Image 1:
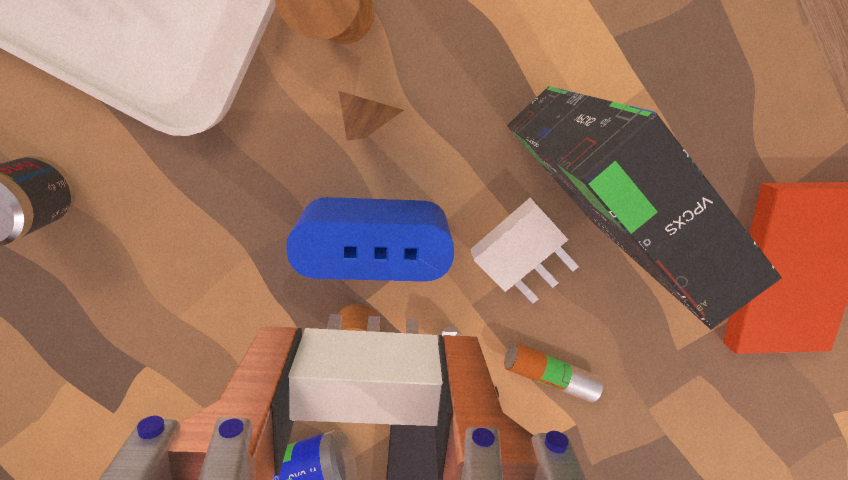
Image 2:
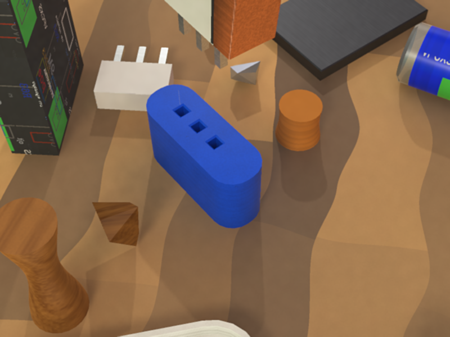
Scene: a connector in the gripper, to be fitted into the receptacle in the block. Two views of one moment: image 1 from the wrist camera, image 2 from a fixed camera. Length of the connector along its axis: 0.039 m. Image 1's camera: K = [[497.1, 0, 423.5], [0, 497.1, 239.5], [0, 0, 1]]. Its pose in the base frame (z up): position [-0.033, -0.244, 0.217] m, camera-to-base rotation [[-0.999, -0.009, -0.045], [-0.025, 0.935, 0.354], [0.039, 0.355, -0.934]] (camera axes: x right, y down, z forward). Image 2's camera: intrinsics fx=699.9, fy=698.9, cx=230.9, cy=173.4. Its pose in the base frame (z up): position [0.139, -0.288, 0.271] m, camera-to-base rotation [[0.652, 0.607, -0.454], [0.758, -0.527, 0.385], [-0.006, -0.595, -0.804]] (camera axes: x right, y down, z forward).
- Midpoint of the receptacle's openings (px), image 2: [198, 126]
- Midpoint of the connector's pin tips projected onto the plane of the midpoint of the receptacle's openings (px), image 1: [380, 265]
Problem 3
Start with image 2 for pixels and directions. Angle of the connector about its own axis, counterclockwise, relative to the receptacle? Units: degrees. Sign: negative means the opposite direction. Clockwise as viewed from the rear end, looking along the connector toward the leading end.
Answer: -2
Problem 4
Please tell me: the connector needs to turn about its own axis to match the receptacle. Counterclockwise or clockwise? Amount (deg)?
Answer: Counterclockwise, 2°
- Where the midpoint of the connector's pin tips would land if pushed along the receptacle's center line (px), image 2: [206, 120]
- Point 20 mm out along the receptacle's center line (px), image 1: [378, 275]
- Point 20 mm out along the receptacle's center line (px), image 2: [196, 95]
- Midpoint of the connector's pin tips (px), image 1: [374, 321]
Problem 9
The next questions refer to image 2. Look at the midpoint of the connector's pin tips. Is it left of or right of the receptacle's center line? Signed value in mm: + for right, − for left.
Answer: 4.0
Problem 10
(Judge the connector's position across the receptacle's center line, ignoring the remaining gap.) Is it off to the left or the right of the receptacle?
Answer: right
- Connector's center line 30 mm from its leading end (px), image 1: [367, 380]
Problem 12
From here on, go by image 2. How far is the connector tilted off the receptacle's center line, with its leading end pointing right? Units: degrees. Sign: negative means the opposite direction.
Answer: 0
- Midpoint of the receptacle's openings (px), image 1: [380, 253]
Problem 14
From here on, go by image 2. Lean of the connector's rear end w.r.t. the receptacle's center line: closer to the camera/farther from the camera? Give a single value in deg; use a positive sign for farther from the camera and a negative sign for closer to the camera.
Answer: 0
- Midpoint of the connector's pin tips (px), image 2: [202, 47]
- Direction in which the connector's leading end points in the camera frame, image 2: [0.00, 0.59, 0.80]
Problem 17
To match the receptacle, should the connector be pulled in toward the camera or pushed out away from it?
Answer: Pulled in
